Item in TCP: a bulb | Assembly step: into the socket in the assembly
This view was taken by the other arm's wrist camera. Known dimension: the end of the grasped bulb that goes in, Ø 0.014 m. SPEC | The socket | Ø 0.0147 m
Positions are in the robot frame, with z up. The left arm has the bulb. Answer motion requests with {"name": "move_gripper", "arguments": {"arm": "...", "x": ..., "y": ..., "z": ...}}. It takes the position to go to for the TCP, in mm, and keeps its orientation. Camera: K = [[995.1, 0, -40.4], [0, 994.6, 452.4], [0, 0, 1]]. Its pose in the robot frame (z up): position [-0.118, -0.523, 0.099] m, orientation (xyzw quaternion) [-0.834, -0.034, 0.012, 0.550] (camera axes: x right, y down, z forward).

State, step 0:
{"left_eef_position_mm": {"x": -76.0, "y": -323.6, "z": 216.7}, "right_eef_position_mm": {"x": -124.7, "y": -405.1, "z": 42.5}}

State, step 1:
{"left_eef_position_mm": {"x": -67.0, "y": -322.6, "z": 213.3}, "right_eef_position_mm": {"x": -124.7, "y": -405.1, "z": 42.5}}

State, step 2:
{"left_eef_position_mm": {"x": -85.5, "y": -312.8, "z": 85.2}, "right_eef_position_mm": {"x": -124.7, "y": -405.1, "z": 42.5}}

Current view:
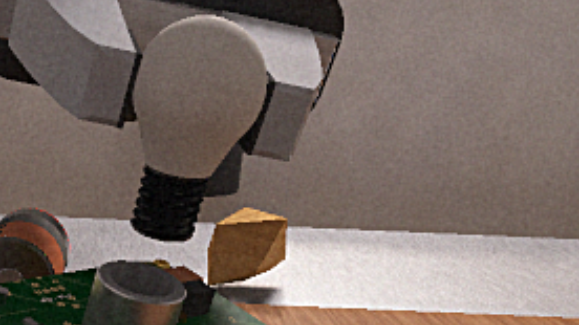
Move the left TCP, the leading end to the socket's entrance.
{"name": "move_gripper", "arguments": {"arm": "left", "x": -88.5, "y": -311.6, "z": 74.0}}
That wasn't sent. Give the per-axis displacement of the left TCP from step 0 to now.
{"x": -9.5, "y": 10.8, "z": -131.5}
